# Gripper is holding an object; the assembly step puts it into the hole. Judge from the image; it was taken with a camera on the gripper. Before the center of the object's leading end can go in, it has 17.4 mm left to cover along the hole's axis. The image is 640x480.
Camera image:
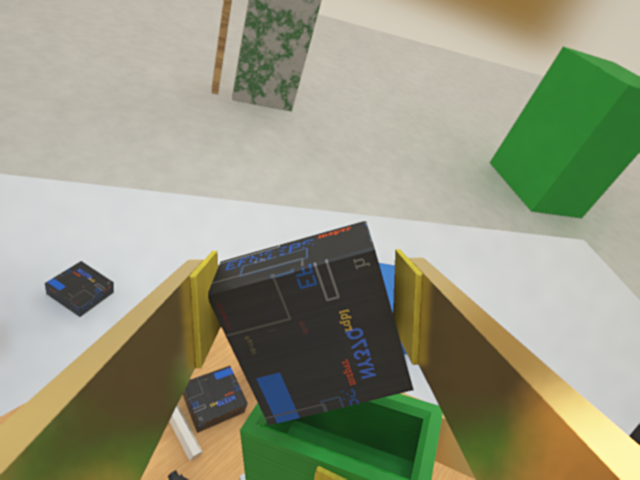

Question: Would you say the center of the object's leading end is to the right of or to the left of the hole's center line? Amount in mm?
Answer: 2.4 mm left

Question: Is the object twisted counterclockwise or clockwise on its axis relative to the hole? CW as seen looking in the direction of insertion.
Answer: Counterclockwise

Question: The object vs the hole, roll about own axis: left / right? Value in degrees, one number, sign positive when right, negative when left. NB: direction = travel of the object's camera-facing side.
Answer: 24

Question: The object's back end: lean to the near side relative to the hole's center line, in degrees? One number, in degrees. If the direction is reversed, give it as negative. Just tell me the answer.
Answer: -1

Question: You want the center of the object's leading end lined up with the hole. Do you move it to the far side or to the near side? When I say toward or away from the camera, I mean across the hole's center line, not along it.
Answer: Far side

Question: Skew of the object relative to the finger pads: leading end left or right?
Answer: Right

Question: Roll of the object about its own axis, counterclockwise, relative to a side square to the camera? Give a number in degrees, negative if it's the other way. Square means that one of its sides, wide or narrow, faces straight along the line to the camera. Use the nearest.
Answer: -11
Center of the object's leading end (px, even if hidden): (338, 386)
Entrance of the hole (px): (344, 418)
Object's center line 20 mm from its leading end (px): (319, 335)
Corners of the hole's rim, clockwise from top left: (292, 373), (424, 414), (411, 475), (263, 421)
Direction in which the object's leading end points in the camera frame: [0.29, 0.87, 0.39]
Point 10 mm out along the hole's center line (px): (346, 396)
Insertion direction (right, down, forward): [-0.01, 0.89, 0.45]
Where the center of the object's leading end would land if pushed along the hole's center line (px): (337, 425)
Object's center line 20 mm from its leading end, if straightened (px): (340, 335)
